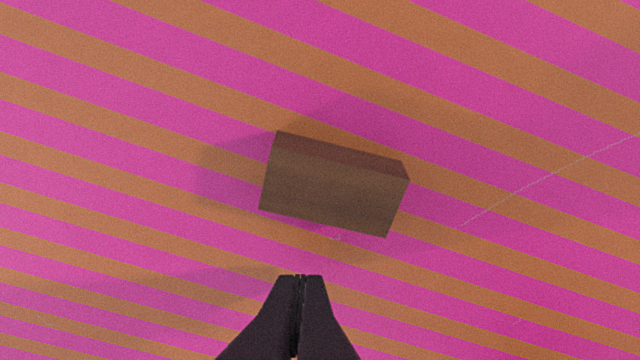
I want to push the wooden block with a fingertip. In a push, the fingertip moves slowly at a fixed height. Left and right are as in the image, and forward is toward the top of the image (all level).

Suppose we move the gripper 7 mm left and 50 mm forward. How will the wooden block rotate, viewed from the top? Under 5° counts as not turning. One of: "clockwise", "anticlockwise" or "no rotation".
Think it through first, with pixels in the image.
The push goes from (300, 285) to (276, 167).
In the image, it goes mostly up.
The center of mass is at (331, 184).
The push's line passes left of the center of mass.
Pushing up, left of the center of mass, turns it clockwise.
Answer: clockwise
